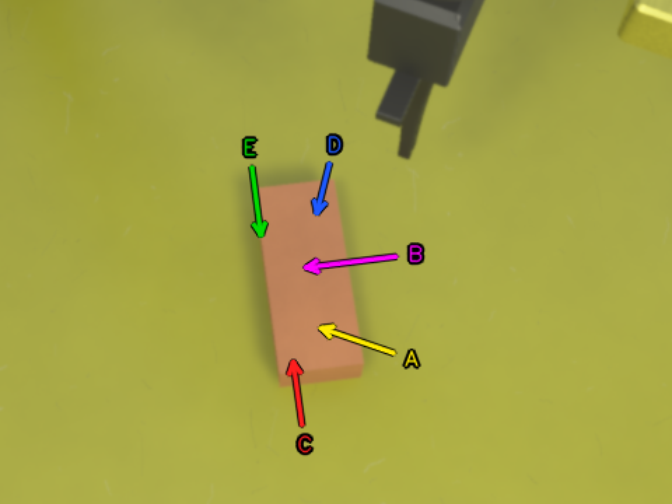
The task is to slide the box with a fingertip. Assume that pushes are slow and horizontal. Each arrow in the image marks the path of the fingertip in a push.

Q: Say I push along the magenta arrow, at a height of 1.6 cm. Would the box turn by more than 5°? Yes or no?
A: Yes
